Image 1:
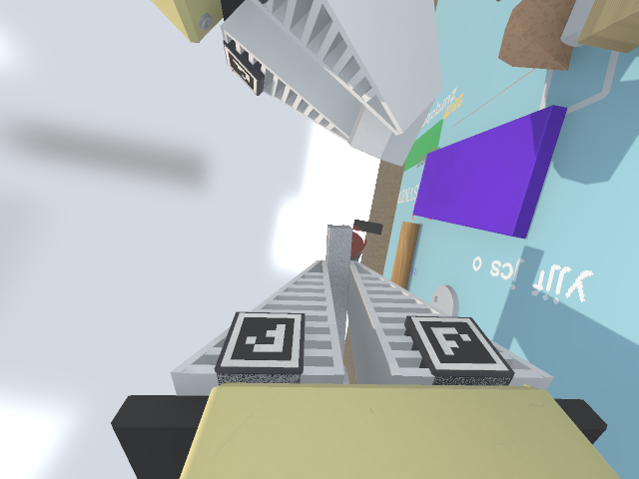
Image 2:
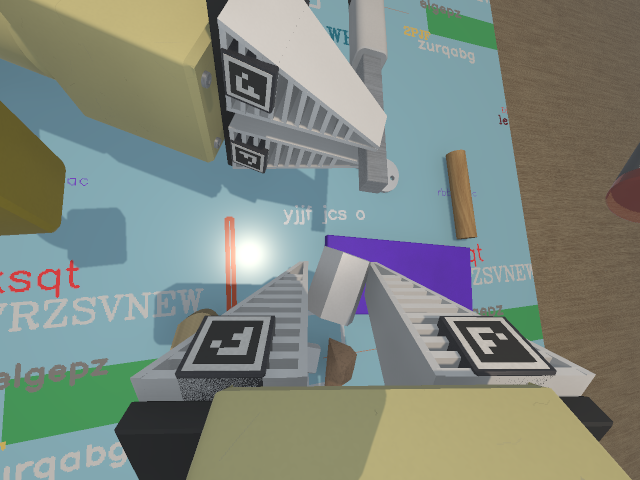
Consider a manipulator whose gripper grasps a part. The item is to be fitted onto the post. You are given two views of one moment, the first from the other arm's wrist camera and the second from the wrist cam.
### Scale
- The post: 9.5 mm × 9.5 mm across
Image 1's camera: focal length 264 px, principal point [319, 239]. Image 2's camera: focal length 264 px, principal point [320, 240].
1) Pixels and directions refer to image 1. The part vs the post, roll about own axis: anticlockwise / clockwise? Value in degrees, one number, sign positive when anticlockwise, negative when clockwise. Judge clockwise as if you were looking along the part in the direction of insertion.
0

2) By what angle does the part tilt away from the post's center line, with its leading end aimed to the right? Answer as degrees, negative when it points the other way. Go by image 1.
-19

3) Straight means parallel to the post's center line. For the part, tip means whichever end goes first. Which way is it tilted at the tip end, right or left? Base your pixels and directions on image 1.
left

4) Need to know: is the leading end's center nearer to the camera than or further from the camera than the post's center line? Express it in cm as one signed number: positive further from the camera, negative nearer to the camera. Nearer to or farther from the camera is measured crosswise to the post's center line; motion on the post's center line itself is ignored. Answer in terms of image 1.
-0.57

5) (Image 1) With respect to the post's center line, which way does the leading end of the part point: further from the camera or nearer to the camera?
further

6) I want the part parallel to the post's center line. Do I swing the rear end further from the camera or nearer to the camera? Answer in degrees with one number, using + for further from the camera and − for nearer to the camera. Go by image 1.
12

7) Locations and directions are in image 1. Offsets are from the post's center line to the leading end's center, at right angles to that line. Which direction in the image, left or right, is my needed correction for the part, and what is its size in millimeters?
Left, 11.1 mm
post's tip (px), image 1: [339, 226]
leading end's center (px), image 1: [373, 154]
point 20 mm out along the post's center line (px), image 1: [342, 176]
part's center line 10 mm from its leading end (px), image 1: [385, 126]
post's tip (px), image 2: [373, 187]
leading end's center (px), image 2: [349, 254]
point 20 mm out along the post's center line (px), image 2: [375, 231]
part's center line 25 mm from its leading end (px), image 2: [329, 310]
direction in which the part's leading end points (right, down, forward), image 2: [0.34, -0.94, 0.05]
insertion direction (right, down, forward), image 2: [0.02, -0.96, 0.28]
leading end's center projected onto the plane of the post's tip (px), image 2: [348, 194]
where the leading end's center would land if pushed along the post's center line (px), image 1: [367, 230]
